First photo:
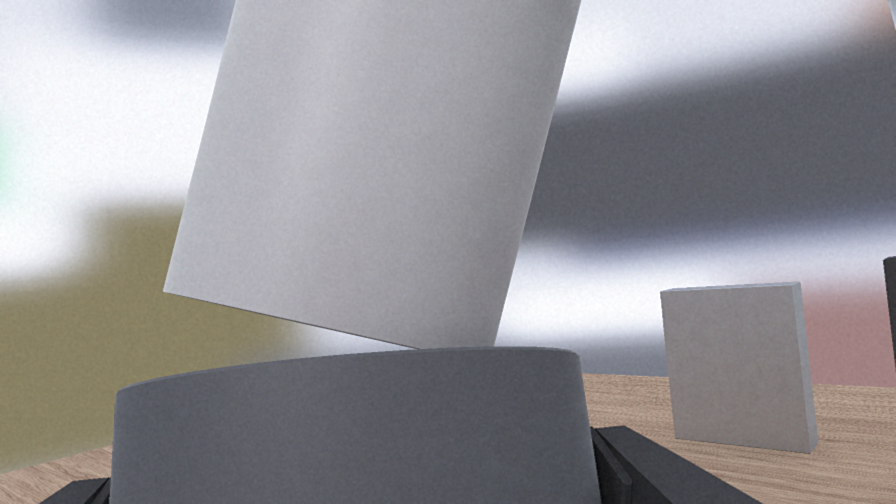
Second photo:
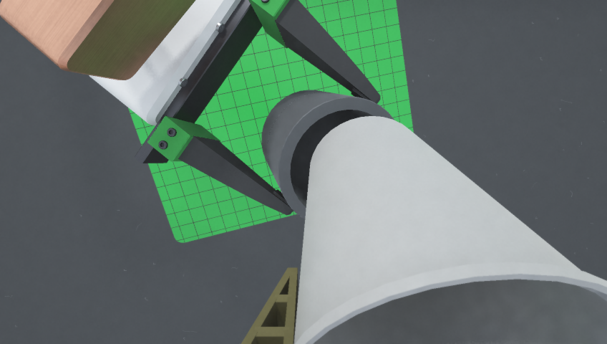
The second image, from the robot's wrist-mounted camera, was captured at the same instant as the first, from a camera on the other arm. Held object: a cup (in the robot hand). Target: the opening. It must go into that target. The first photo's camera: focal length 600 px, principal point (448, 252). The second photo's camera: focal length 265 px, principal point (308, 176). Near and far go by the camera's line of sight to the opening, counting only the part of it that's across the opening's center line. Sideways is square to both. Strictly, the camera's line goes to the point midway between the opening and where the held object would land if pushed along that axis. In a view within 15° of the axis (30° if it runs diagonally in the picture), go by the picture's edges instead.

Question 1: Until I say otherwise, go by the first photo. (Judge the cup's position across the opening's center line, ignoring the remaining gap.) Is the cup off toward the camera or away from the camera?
away from the camera
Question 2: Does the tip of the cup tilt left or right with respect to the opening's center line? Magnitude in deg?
17 degrees left
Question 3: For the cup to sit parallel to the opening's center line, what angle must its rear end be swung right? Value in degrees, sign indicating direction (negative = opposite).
-17
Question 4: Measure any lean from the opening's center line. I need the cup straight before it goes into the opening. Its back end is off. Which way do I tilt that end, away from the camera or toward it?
Away from the camera.
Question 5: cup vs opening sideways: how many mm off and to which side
4.2 mm, left
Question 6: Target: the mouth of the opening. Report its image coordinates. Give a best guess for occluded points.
(361, 377)
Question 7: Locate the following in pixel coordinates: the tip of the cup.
(332, 329)
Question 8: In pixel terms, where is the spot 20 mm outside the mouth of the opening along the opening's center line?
(354, 255)
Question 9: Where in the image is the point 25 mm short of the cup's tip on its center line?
(368, 190)
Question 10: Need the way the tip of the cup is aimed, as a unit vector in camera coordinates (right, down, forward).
[-0.22, 0.96, -0.17]
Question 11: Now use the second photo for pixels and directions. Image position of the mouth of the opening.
(345, 167)
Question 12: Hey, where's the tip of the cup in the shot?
(365, 171)
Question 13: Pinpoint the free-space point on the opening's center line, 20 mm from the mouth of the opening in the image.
(364, 181)
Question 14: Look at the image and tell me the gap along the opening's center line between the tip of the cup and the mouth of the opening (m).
0.0087
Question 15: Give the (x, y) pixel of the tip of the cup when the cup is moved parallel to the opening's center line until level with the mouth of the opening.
(357, 165)
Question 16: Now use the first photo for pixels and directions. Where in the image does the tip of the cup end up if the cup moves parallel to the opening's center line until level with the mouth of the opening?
(335, 382)
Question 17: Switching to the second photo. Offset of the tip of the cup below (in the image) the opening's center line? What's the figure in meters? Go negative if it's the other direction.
-0.0042
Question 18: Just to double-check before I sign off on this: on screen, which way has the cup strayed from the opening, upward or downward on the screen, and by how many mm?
Upward, 4.2 mm
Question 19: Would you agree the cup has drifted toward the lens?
No
